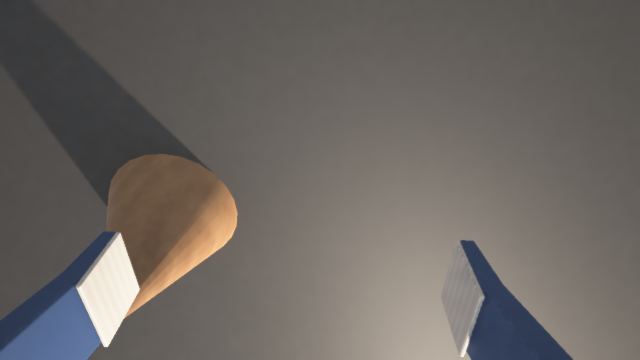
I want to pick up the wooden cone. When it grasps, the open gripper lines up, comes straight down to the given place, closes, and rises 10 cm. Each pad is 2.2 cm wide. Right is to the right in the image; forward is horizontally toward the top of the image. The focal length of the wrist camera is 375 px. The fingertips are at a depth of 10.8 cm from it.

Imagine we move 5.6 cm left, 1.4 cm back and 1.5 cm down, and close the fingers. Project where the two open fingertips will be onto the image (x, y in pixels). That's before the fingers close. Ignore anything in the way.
(2, 258) and (264, 264)

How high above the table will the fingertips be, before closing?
3.8 cm

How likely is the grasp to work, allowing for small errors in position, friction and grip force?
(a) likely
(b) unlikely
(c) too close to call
a
